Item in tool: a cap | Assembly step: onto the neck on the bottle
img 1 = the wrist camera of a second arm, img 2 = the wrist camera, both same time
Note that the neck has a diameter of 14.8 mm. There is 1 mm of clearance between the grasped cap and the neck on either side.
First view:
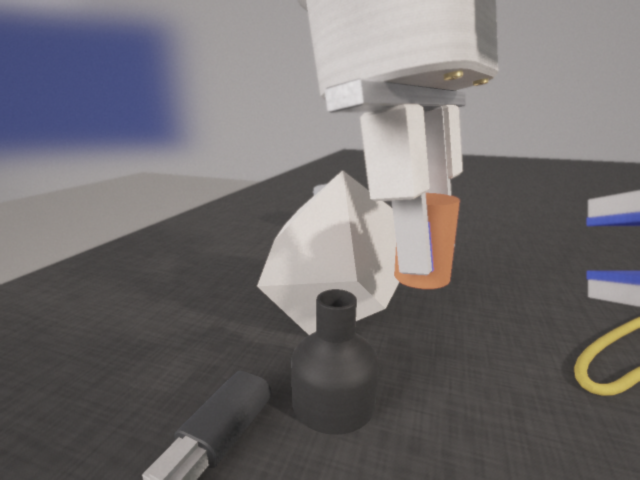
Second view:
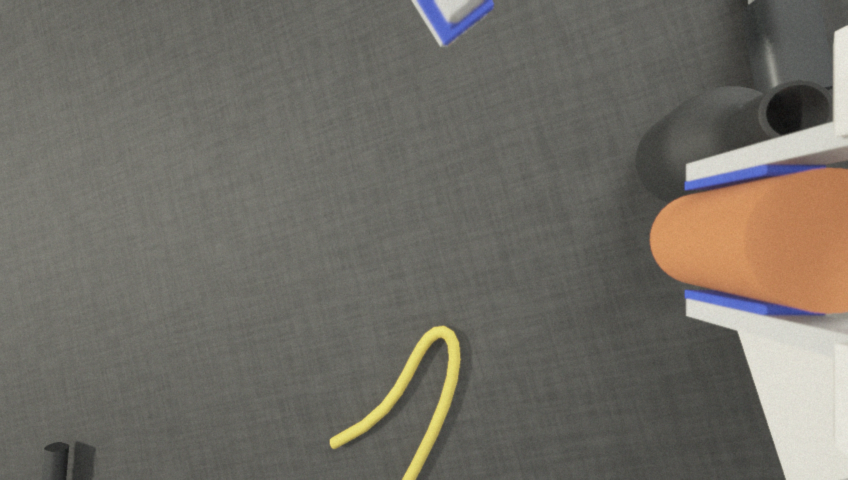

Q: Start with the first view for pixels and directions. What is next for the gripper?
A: Shift the cap 3.08 cm left and 1.84 cm toward the camera. Then slide it straight on.
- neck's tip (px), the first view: [336, 298]
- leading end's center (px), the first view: [421, 277]
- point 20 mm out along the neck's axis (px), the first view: [338, 247]
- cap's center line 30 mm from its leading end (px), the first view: [428, 201]
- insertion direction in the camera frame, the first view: [-0.01, 0.93, 0.37]
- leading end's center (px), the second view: [699, 239]
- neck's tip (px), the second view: [797, 111]
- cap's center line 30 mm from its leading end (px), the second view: [818, 240]
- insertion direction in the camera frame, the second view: [0.20, 0.00, 0.98]
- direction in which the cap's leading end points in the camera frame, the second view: [0.17, -0.01, 0.99]
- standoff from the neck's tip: 0.28 cm
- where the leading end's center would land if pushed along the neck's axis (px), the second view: [692, 239]
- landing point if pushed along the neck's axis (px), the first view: [420, 283]
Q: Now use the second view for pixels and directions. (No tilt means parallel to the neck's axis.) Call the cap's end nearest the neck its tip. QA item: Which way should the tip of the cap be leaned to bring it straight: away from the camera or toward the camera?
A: The tip should be leaned 2° away from the camera.
